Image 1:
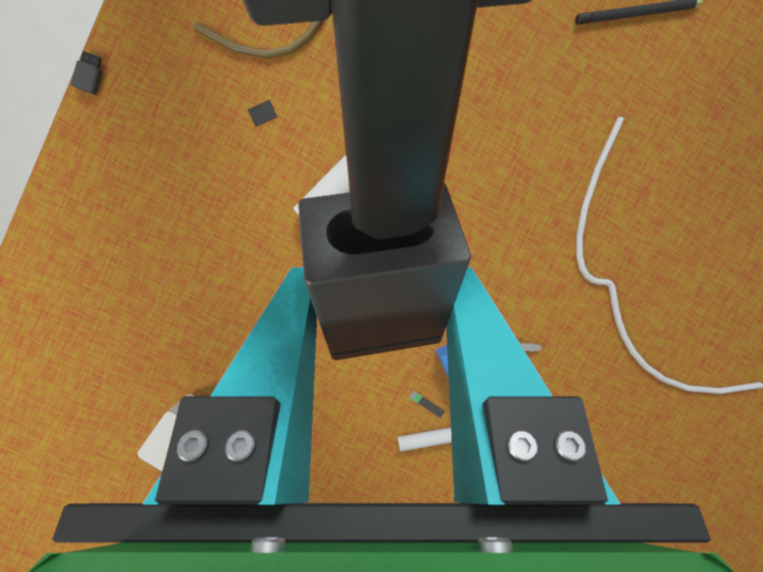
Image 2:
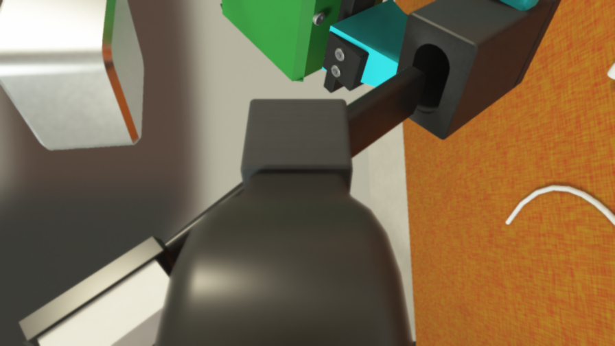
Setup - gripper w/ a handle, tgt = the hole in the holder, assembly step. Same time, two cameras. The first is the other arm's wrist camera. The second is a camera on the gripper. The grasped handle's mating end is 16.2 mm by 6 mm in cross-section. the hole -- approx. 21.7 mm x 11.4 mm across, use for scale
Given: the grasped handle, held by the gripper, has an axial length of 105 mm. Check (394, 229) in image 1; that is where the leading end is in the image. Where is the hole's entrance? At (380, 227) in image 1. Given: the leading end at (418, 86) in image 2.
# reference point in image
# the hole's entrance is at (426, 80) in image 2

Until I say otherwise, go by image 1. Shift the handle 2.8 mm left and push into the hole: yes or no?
Yes. It's already straight, so go ahead.

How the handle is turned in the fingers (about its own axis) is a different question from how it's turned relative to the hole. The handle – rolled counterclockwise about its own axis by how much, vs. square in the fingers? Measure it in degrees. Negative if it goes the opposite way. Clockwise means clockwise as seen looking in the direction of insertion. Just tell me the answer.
0.0
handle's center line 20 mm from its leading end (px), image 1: (399, 142)
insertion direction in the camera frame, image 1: [0.00, 0.50, 0.87]
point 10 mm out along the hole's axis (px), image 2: (403, 95)
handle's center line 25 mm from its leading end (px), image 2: (357, 127)
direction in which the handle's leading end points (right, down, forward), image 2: [0.73, -0.51, 0.45]
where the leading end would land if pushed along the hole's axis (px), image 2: (420, 84)
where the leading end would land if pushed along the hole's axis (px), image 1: (394, 232)

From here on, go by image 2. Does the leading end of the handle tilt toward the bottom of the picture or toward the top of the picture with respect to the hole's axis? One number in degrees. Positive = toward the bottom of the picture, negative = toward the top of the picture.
-1.7

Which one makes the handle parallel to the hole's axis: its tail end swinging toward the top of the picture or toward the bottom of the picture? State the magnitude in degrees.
1.7 deg up
